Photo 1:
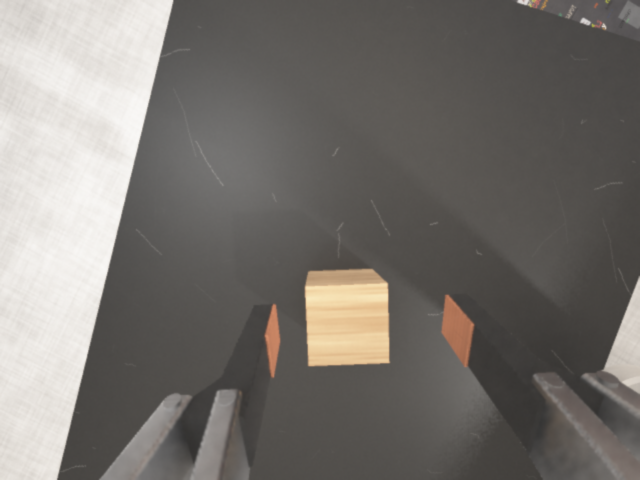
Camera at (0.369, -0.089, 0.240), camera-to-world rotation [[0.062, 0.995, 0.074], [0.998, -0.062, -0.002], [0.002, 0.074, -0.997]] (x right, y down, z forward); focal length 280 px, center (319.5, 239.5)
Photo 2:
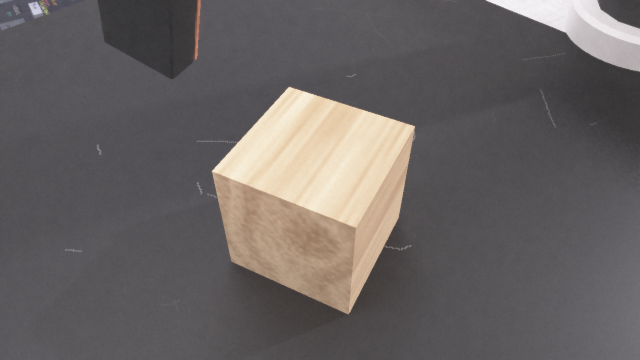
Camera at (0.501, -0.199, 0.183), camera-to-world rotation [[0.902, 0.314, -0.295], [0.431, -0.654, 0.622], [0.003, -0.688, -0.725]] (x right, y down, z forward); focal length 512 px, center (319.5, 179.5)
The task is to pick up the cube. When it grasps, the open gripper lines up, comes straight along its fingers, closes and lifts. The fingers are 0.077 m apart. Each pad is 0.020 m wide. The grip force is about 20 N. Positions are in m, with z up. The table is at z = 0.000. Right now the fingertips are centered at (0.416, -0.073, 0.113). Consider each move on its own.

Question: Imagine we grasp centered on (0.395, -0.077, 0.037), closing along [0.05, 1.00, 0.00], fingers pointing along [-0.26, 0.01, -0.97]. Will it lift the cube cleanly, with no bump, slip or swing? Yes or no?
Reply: No

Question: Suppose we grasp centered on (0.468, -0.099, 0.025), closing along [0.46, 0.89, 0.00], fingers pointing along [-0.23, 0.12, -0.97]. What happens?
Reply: It slips out as the fingers close.

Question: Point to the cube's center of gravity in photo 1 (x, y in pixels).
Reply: (344, 311)

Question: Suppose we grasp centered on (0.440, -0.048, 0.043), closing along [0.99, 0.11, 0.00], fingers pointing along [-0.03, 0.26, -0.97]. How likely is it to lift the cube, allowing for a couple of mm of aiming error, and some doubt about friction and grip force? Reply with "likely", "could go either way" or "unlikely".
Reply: likely

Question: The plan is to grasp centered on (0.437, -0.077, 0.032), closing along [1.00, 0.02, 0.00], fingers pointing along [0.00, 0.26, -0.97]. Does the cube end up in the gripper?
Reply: Yes.

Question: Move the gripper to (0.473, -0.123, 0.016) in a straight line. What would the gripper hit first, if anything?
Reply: The cube

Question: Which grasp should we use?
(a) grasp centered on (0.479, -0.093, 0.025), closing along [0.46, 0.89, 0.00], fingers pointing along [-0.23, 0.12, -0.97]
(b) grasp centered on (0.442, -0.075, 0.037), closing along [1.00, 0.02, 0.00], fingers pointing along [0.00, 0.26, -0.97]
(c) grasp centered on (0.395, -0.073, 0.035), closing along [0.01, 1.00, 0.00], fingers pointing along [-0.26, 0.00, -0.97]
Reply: (b)

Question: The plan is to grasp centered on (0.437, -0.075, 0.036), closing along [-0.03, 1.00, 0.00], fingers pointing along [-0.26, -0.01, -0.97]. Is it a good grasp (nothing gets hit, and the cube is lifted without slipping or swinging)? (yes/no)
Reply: yes

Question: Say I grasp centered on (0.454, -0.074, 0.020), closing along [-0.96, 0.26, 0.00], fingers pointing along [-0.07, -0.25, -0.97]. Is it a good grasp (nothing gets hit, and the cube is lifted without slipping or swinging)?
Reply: No

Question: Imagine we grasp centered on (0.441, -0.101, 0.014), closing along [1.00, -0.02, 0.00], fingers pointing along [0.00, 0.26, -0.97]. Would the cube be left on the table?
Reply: No
